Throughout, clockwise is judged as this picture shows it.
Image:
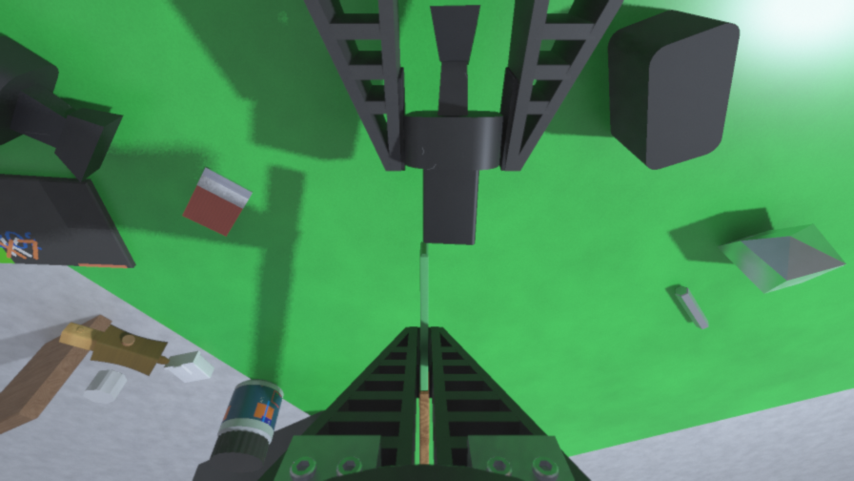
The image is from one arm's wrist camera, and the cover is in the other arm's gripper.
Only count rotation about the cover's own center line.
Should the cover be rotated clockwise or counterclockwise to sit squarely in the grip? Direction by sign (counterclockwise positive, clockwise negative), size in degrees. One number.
6
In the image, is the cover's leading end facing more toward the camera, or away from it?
Away
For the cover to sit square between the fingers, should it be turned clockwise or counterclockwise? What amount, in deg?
Counterclockwise, 6°
